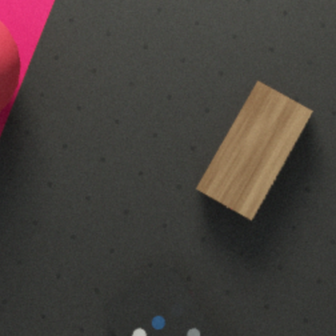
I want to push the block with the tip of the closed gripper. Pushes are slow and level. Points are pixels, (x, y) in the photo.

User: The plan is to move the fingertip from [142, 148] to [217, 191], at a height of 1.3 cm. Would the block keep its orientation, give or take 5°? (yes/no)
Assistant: no

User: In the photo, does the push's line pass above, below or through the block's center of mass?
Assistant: Below it

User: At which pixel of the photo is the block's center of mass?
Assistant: [255, 151]
